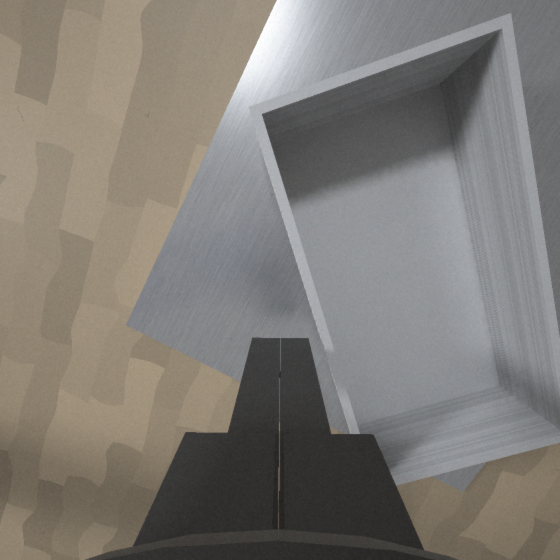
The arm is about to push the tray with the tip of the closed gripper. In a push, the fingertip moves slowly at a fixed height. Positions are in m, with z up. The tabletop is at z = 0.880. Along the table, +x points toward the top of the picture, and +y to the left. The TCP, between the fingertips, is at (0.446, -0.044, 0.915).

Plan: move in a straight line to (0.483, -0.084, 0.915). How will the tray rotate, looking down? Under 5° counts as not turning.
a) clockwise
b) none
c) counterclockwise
a

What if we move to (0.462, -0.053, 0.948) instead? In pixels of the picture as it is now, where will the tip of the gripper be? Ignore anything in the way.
(302, 346)
